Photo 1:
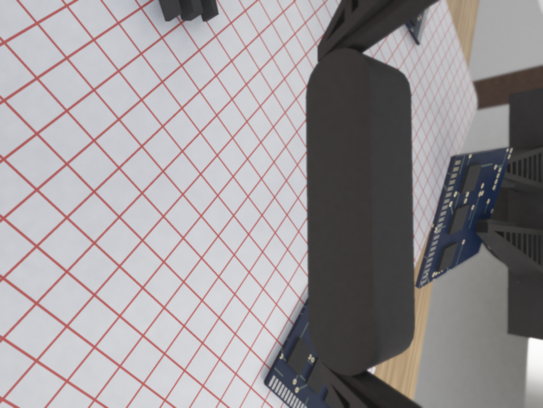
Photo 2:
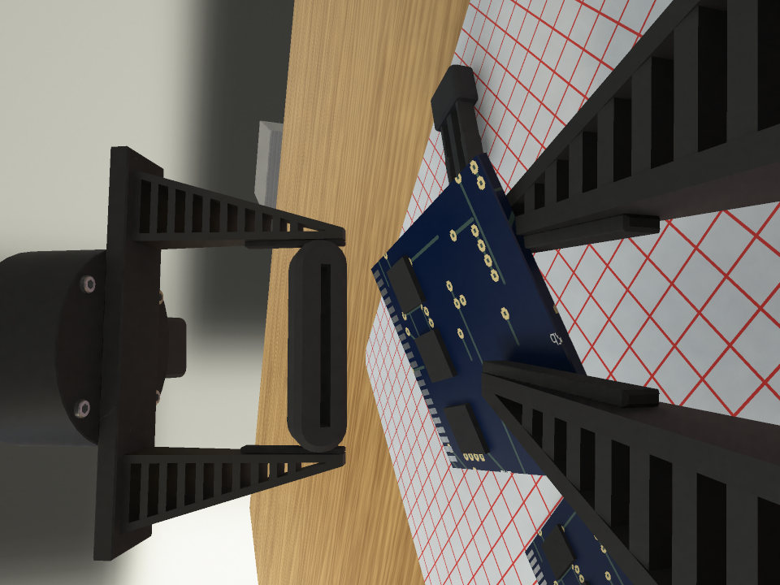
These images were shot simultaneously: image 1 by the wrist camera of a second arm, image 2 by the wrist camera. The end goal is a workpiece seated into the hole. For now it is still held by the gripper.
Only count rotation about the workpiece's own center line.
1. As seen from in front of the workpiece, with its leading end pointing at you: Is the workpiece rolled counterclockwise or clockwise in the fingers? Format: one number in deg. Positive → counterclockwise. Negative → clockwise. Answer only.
-20.2

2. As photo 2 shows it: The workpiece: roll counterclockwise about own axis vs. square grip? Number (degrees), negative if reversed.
20.2

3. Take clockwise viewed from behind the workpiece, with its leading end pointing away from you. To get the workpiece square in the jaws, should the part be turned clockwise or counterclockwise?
Clockwise

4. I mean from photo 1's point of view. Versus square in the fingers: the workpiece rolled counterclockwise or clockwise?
Clockwise
